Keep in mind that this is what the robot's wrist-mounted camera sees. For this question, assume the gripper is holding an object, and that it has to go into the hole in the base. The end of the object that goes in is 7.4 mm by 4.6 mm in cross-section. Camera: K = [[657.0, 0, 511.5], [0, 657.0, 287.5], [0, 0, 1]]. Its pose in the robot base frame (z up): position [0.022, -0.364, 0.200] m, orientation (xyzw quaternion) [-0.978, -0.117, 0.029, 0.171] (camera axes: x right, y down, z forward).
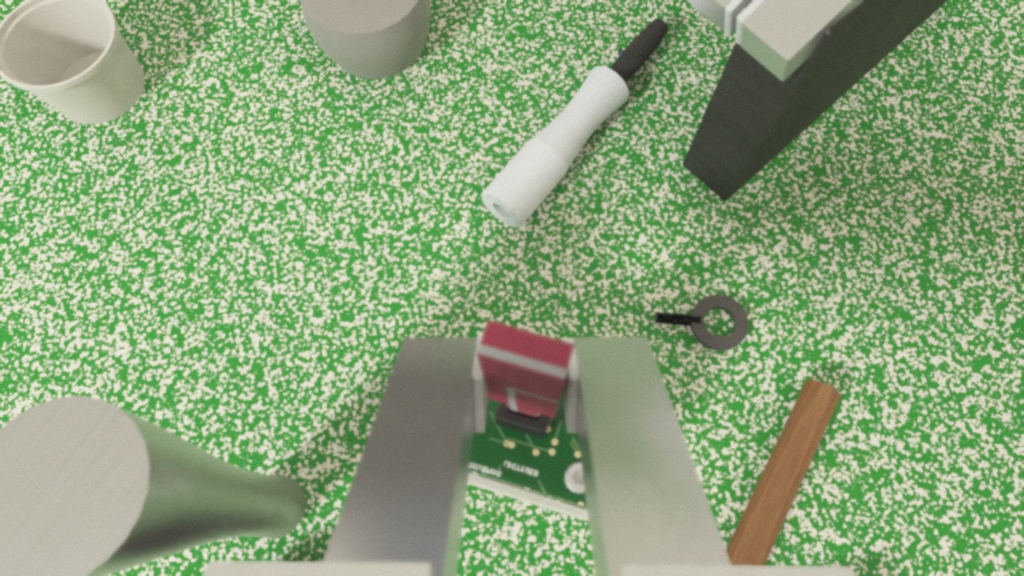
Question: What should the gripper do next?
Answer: It's lined up and straight, so push it straight in.
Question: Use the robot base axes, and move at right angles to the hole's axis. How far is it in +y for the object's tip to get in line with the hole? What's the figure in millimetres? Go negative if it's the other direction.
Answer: -0.1
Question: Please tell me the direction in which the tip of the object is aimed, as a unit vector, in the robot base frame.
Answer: [0.00, 0.00, -1.00]
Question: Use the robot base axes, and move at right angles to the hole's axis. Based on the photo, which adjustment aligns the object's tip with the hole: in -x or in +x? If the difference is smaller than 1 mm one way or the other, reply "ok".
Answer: ok
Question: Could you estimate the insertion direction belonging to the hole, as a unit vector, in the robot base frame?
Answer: [0.00, 0.00, -1.00]
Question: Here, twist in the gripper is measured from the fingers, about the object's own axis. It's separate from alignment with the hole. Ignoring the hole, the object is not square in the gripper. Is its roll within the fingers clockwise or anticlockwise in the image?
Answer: Clockwise
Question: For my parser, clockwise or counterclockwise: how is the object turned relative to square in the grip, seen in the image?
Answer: clockwise
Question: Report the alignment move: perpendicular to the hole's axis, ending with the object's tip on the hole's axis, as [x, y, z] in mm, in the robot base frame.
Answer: [0.0, -0.1, 0.0]
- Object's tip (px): (525, 403)
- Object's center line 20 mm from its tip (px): (525, 384)
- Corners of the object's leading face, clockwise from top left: (512, 388), (544, 398), (539, 418), (506, 408)
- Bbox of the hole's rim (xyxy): [505, 390, 544, 421]
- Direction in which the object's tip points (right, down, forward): [0.02, 0.34, 0.94]
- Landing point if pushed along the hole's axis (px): (525, 405)
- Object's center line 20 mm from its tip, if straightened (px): (526, 384)
